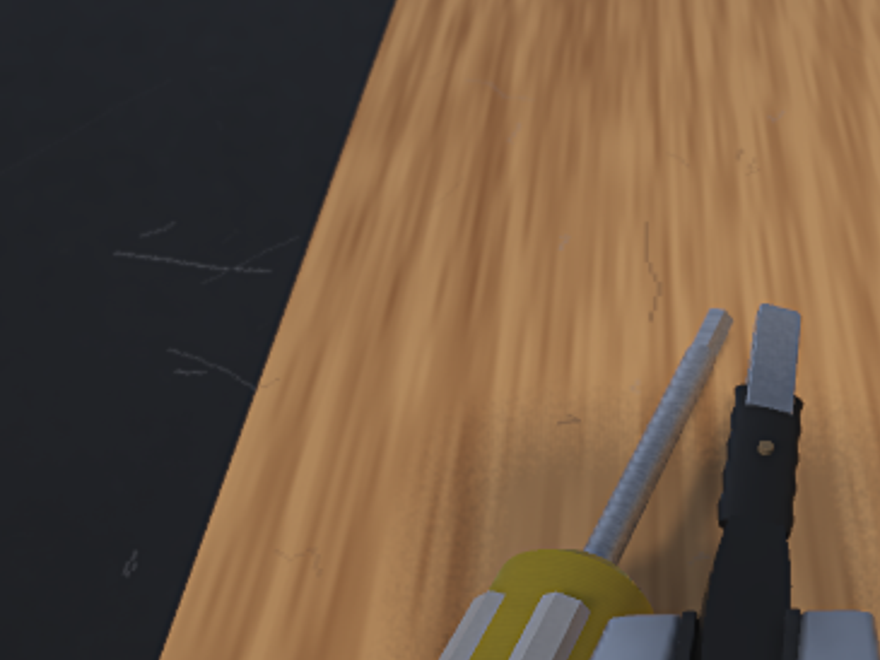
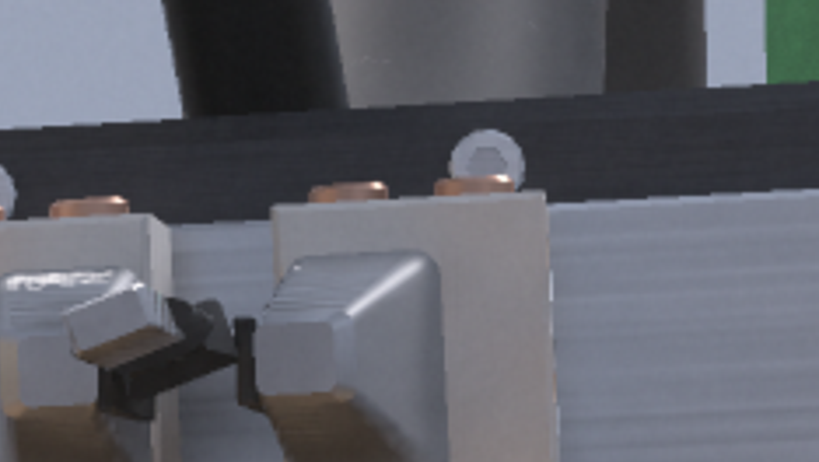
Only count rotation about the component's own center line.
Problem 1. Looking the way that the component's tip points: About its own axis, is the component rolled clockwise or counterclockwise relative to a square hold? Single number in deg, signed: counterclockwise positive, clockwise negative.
-19
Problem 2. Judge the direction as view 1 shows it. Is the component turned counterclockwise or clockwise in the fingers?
Clockwise
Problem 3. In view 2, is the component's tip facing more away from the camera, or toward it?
Toward
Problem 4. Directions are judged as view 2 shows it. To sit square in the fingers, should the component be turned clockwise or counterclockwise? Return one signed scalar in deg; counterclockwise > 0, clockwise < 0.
-19
